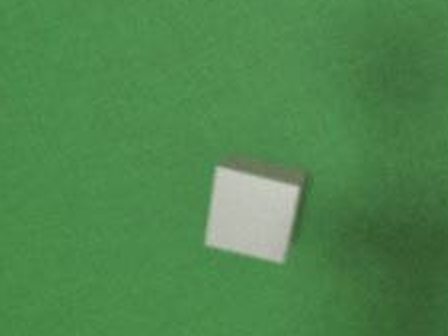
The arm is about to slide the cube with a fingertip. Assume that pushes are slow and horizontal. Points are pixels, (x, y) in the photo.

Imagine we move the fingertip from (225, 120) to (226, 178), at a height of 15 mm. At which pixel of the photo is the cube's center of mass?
(257, 206)

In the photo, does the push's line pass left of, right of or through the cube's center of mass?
Left of it

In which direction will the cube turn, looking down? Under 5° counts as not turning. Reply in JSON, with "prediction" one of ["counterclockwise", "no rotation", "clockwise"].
{"prediction": "counterclockwise"}
